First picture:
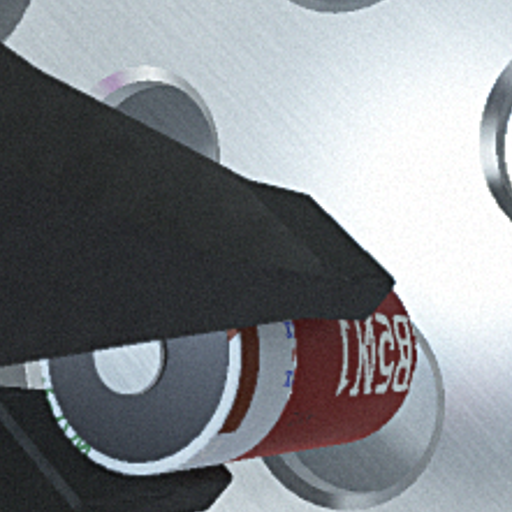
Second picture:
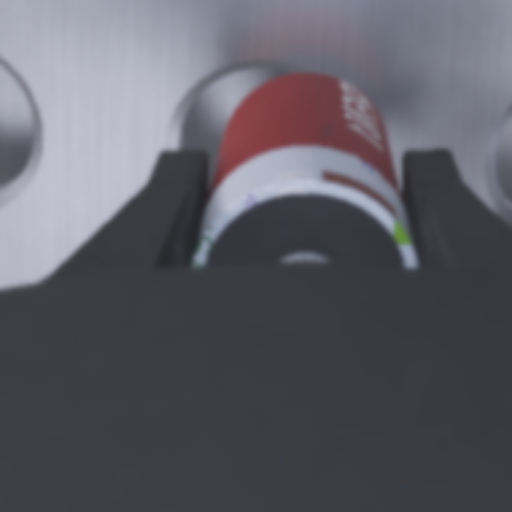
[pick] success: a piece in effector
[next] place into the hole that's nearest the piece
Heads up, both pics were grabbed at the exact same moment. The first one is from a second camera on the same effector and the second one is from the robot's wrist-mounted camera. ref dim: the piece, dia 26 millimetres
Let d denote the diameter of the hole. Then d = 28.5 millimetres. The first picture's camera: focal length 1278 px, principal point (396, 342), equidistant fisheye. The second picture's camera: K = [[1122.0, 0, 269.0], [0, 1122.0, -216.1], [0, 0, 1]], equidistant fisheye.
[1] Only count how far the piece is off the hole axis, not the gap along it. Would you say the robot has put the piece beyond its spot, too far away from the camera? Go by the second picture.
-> No

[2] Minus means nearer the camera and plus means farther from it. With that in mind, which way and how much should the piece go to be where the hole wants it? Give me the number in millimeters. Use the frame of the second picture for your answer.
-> +4 mm

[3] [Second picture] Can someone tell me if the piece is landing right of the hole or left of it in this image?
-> It's landing right of it.

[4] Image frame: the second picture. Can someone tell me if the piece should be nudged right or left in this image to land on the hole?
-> It should be nudged left.
